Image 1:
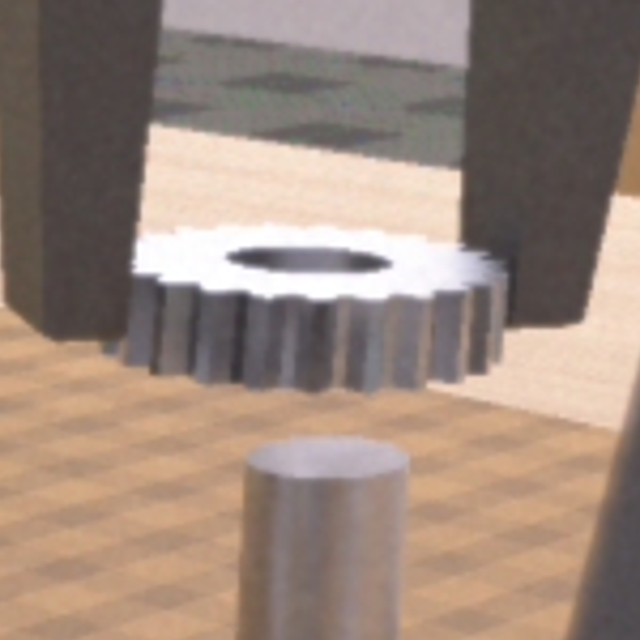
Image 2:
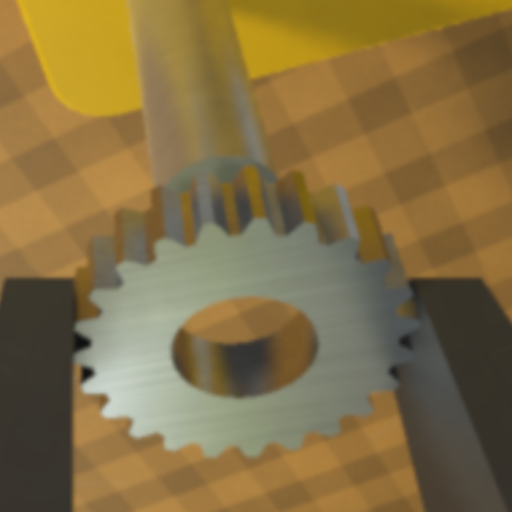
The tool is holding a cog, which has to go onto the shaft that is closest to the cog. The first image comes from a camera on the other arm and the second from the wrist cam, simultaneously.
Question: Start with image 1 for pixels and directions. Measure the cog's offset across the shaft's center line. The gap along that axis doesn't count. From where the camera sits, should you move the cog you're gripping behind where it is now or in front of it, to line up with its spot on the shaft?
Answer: In front

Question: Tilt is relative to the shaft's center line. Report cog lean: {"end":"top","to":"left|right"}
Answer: {"end":"top","to":"right"}

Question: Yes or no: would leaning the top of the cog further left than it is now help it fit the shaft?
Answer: yes

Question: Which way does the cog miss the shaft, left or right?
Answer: left

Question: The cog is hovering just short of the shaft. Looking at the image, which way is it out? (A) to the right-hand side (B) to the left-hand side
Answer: B

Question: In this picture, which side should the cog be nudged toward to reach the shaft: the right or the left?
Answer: It should be nudged toward the right.
